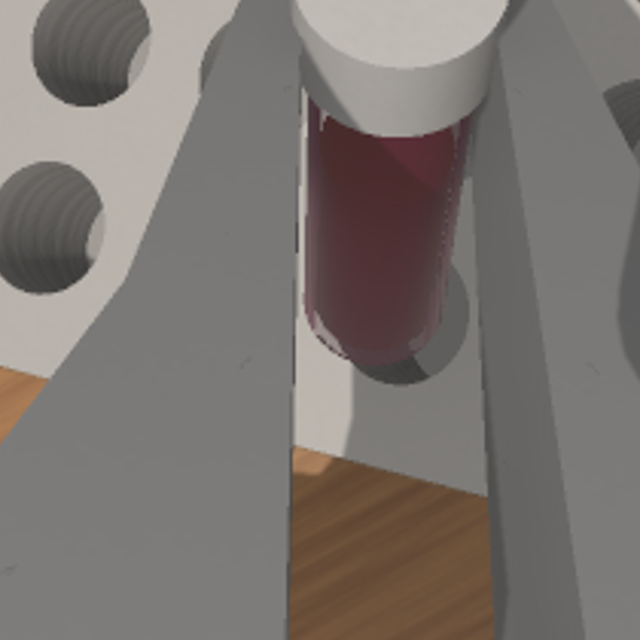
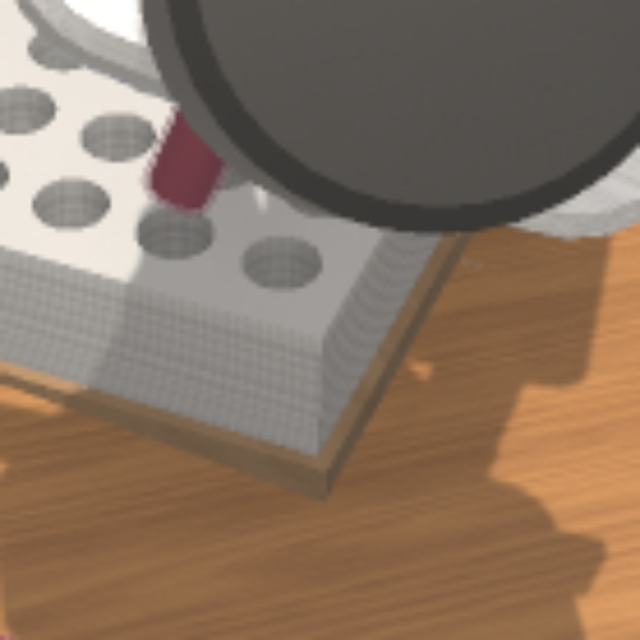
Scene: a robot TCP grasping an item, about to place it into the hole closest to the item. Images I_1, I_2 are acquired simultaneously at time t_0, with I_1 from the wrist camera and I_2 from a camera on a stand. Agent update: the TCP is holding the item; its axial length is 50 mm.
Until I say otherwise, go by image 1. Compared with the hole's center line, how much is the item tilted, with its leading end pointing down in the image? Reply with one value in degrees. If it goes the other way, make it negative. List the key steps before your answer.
Leading end at [373, 305]
30 mm back along its center line: [388, 131]
If it were straight, that would be at [244, 279]
The difference has a component of 174.3 px up in the image
At about 13.39 px/mm, that's 174.3 / 13.39 = 13.0 mm
Its rear end leans asin(13.0 / 30) = 26° that way, so its leading end points down in the image
Final answer: +26
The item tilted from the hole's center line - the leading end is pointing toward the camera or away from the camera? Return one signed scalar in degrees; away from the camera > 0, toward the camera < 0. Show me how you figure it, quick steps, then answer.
Leading end at [373, 305]
30 mm back along its center line: [388, 131]
If it were straight, that would be at [244, 279]
The difference has a component of 93.4 px toward the camera
At about 12.47 px/mm, that's 93.4 / 12.47 = 7.5 mm
Its rear end leans asin(7.5 / 30) = 14° that way, so its leading end points away from the camera
Final answer: +14
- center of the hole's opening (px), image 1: [400, 312]
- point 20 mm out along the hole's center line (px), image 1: [325, 297]
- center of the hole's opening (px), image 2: [174, 233]
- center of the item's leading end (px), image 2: [173, 198]
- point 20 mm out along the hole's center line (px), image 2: [174, 137]
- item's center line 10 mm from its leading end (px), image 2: [197, 144]
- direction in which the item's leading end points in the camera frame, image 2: [-0.35, 0.84, 0.42]
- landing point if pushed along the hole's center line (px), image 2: [174, 232]
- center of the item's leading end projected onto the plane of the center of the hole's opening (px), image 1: [398, 310]
